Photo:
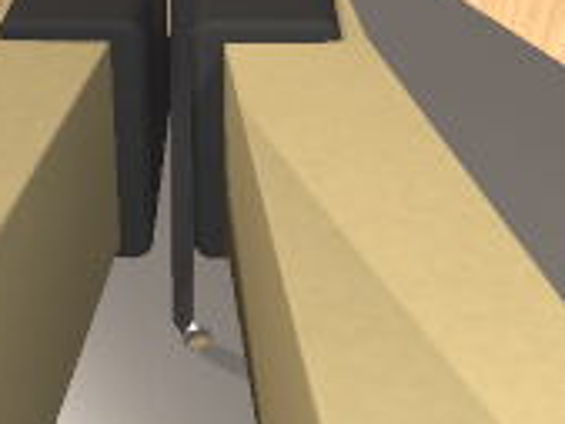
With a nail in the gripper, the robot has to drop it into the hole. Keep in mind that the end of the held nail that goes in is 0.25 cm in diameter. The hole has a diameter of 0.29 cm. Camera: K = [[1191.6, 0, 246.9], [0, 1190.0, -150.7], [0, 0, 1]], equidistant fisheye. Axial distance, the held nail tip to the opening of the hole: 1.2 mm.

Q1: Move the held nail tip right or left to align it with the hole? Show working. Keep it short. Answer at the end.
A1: Lower end at (182, 332), hole at (196, 336)
Gap along the axis ≈ 1.2 mm
Pushed straight in, it lands at (184, 337)
Its miss has a component of 12.4 px left
Scale that way ≈ 8.14 px/mm
Offset = 12.4 / 8.14 = 1.5 mm
So: Right

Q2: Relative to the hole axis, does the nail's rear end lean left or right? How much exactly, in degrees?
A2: Right, 8°

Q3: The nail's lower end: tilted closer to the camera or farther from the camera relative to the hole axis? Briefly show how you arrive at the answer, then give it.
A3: If it were straight, the nail would be seen about 37° from end-on
It's seen about 28° from end-on
Its rear end leans 37 - 28 = 9° closer to the camera, so its lower end points farther from the camera
So: Farther

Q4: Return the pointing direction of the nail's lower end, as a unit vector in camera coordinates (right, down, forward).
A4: [-0.04, 0.78, 0.62]

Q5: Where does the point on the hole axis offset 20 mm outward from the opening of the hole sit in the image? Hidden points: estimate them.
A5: (168, 234)

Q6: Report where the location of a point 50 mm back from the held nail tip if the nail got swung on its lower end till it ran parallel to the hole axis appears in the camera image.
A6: (96, 23)
